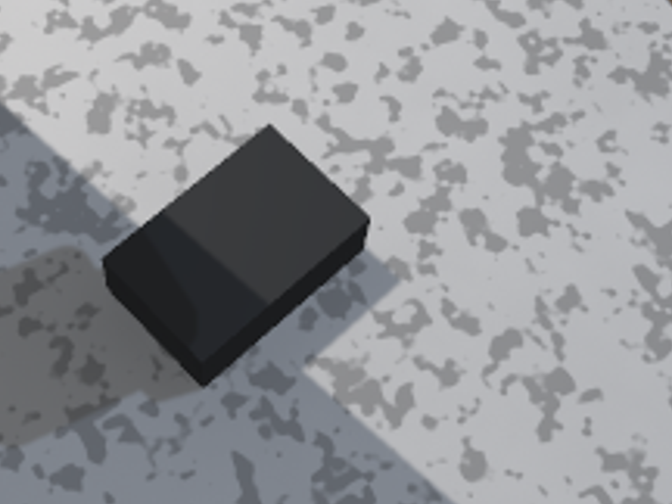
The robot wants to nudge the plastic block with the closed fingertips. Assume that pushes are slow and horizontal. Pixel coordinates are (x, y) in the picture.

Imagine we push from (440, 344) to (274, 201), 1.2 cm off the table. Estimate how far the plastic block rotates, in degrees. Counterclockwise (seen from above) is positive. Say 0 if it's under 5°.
34
